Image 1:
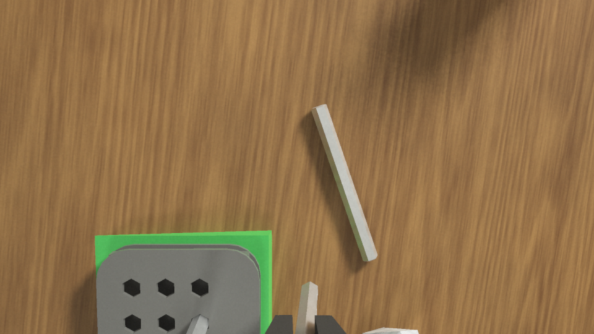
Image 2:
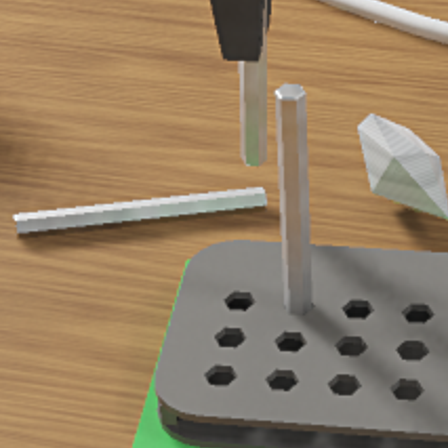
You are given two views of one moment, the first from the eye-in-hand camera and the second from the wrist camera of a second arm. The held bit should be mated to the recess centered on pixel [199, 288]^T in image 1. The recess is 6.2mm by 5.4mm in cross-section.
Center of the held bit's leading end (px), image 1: [309, 289]
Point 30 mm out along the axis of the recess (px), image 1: [182, 323]
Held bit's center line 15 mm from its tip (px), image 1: [307, 309]
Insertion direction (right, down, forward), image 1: [-0.02, -0.10, 0.99]
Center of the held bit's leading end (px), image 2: [254, 159]
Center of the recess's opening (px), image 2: [239, 301]
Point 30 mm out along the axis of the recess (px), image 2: [231, 173]
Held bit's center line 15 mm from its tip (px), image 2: [253, 100]
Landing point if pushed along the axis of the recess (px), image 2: [256, 193]
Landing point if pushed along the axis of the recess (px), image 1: [308, 281]
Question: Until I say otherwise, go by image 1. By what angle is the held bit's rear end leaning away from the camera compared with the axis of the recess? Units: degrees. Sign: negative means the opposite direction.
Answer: 3
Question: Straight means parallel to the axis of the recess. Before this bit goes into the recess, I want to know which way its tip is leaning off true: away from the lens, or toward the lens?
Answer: Toward the lens
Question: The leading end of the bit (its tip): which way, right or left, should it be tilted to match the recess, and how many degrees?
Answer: Left, 4°
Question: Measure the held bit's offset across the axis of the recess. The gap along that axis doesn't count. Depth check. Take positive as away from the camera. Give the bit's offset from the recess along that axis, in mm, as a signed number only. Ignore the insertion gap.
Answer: -8.0
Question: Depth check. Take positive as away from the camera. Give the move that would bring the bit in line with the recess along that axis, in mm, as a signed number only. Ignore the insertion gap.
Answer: +8.0
